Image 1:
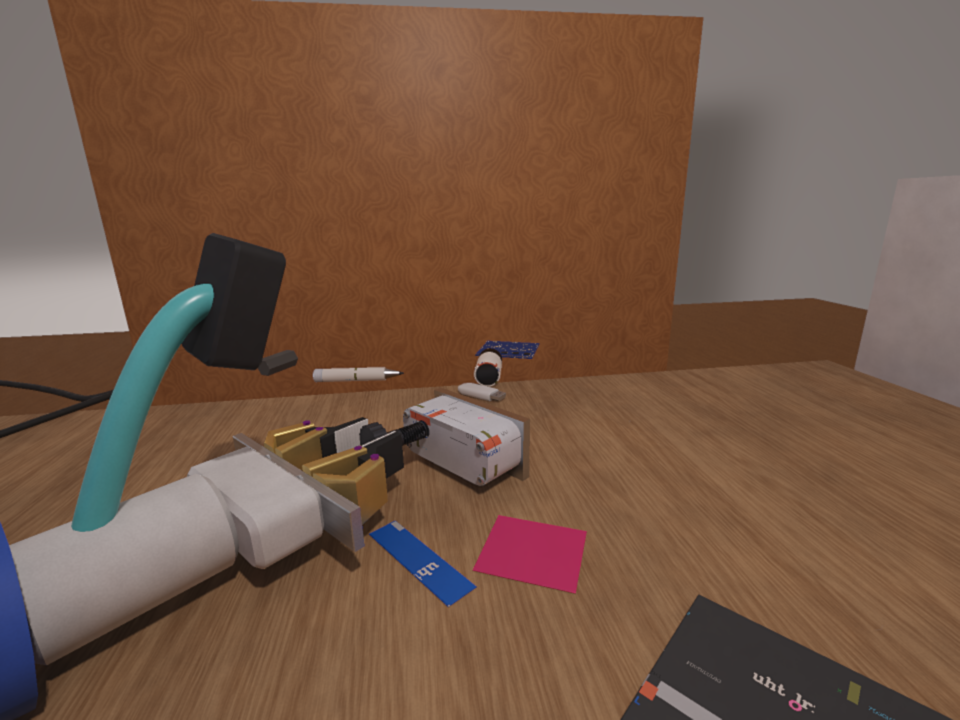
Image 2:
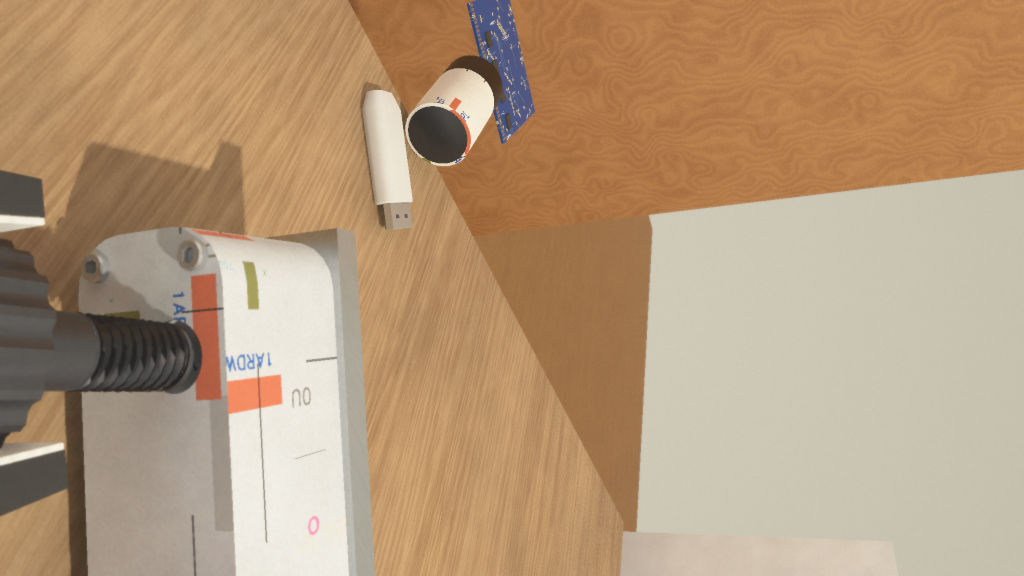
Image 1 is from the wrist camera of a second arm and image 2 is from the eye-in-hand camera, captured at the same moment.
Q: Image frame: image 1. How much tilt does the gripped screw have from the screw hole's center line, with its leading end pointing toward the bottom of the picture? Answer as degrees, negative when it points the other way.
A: +4
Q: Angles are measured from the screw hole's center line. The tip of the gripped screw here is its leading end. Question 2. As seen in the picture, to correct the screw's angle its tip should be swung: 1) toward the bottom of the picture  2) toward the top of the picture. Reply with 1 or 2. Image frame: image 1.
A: 2
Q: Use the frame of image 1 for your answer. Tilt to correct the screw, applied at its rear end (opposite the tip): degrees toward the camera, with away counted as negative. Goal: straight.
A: 5°
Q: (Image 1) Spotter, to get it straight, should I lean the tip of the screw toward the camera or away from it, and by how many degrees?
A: Away from the camera, 5°
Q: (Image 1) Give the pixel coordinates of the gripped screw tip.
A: (422, 429)
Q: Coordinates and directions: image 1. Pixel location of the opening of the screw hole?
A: (423, 429)
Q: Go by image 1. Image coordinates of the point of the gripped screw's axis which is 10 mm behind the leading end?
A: (410, 433)
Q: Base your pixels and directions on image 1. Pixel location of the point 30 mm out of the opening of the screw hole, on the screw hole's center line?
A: (386, 444)
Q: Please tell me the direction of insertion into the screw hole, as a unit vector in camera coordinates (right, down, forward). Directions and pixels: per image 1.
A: [0.69, -0.23, 0.68]
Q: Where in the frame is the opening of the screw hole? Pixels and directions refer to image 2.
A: (173, 356)
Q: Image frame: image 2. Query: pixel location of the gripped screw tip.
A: (169, 357)
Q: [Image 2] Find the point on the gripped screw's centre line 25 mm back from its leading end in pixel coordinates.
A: (24, 349)
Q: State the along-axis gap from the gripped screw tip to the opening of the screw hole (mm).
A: 0.7 mm
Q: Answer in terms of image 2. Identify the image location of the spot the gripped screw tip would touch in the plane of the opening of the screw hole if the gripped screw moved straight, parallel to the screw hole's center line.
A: (172, 356)
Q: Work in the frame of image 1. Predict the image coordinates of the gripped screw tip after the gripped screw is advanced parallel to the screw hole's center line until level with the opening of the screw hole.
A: (423, 429)
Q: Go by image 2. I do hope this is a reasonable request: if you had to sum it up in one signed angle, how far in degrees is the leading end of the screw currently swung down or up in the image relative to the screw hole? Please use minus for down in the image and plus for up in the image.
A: -6°
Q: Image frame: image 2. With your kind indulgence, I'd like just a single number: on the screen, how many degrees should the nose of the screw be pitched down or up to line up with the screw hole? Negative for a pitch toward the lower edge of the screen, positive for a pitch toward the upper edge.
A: +6°
